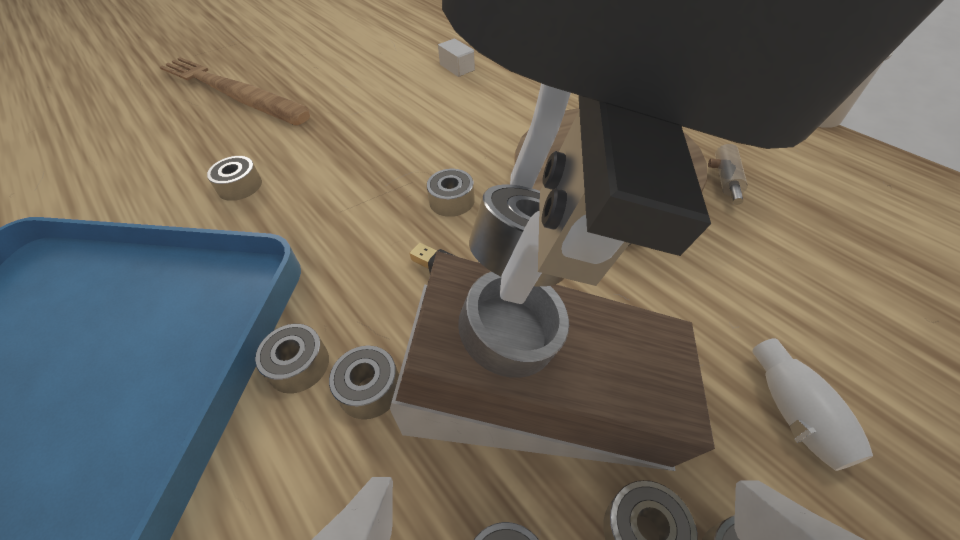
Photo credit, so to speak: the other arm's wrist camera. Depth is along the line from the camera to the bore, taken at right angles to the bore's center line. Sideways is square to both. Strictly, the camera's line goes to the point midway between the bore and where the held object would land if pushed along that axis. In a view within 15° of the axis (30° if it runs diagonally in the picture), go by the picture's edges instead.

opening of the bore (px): (519, 311)
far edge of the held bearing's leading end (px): (532, 235)
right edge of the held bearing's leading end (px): (566, 275)
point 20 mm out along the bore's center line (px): (542, 273)
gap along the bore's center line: 29 mm
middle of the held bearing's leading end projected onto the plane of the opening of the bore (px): (487, 314)

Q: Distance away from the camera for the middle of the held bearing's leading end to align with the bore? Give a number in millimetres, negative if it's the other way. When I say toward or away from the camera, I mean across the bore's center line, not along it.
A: 7

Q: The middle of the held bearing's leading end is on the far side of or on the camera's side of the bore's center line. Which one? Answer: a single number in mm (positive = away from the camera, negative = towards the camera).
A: -7

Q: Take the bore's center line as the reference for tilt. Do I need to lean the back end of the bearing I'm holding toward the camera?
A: Yes.

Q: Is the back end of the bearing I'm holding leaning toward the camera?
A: No.
